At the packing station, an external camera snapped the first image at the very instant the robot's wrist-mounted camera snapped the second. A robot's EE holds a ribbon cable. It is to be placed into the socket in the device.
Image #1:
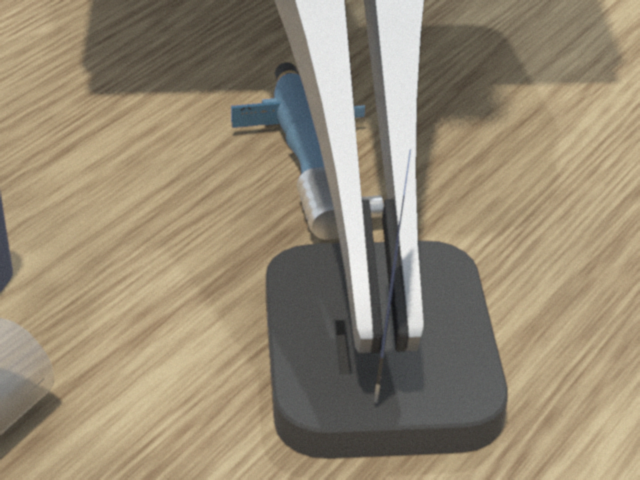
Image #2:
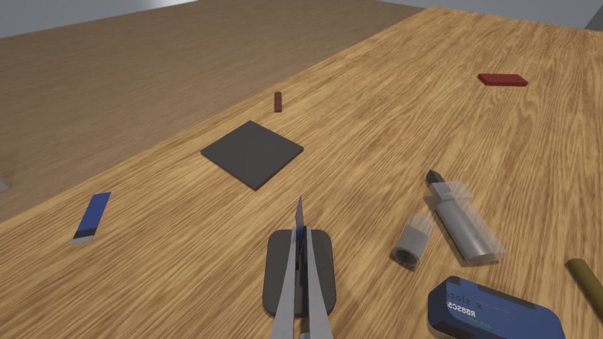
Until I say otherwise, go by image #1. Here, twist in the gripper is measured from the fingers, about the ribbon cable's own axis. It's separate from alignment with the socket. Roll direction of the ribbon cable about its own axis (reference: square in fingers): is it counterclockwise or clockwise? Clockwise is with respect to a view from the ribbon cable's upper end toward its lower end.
Clockwise
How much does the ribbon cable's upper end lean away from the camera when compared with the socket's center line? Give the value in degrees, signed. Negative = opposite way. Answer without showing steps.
2
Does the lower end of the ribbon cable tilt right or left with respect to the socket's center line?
Left
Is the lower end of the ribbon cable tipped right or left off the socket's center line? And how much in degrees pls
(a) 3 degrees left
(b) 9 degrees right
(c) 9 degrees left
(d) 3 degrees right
a
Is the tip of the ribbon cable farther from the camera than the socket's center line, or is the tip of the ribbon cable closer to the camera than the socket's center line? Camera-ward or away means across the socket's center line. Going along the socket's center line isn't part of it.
Closer
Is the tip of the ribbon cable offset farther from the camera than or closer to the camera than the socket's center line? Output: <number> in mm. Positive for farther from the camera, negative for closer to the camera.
-8.4
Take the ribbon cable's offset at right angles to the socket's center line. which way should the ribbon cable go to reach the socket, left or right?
left
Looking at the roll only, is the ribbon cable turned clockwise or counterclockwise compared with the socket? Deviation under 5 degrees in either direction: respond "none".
Clockwise
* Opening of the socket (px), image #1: (343, 345)
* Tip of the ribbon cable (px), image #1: (379, 377)
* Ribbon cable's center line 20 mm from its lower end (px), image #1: (391, 285)
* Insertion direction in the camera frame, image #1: [-0.02, 0.78, 0.63]
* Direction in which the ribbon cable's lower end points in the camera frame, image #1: [-0.07, 0.79, 0.61]
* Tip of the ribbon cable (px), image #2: (302, 243)
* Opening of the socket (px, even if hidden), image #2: (311, 259)
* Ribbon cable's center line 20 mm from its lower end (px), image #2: (300, 227)
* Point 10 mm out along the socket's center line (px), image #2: (312, 251)
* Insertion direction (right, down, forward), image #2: [0.00, 0.69, 0.72]
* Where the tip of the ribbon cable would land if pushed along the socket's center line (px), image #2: (302, 244)
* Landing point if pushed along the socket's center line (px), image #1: (378, 381)
